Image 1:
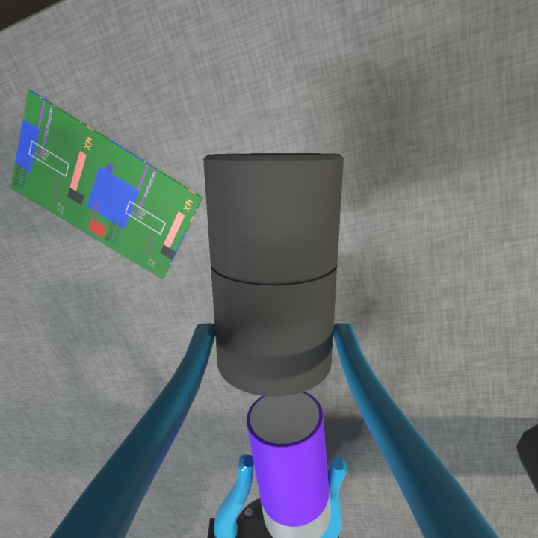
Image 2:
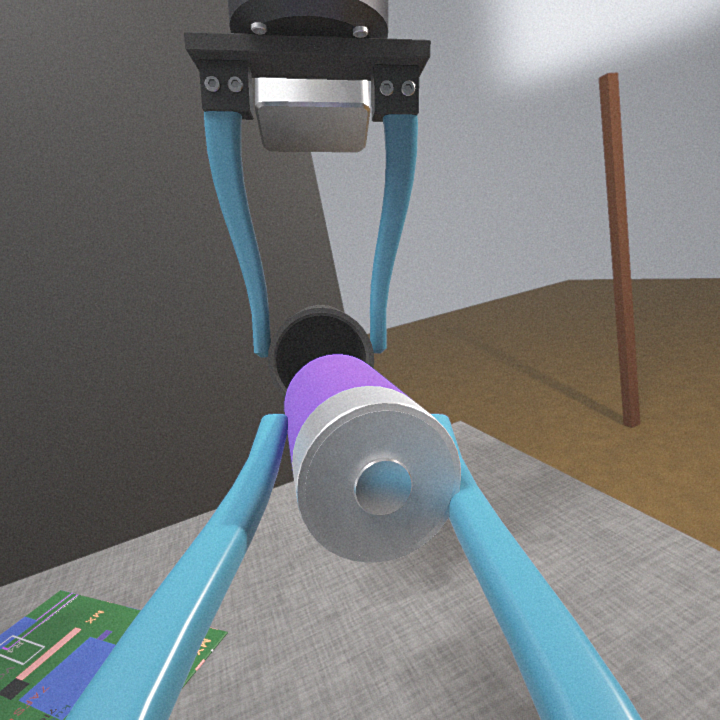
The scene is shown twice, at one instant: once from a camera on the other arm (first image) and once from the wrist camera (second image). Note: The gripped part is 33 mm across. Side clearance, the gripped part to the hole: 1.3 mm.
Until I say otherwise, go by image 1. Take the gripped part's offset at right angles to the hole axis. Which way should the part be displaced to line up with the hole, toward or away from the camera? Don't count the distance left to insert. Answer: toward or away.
toward

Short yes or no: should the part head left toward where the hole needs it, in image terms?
Yes

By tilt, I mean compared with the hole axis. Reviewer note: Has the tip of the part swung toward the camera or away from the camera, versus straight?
The tip has swung 2° toward the camera.

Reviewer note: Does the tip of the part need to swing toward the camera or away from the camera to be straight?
The tip needs to swing 2° away from the camera.

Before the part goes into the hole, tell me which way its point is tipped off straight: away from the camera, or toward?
Toward

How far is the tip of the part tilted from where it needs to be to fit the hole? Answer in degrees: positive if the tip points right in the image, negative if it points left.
-6°

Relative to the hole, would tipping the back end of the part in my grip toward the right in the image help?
No
